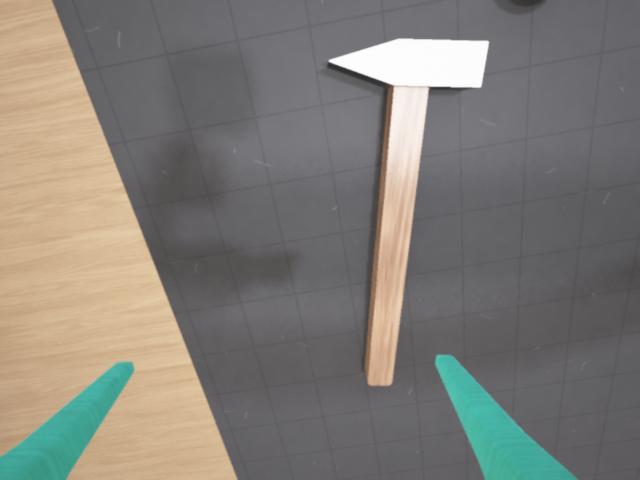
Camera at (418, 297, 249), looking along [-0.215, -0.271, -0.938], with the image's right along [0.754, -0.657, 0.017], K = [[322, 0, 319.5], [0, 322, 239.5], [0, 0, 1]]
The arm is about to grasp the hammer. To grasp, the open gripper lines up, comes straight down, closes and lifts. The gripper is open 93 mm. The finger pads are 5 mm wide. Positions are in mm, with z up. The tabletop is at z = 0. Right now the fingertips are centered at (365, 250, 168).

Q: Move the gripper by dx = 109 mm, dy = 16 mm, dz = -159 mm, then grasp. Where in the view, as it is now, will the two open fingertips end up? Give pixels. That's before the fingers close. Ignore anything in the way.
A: (337, 100) and (472, 99)

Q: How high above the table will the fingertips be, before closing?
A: 10 mm

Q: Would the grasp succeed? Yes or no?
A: Yes

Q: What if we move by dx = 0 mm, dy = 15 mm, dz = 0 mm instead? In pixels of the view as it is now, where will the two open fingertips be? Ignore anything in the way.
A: (93, 336) and (408, 330)

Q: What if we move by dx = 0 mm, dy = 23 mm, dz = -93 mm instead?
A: (188, 223) and (354, 220)

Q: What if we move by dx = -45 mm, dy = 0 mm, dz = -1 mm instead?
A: (50, 437) and (325, 430)
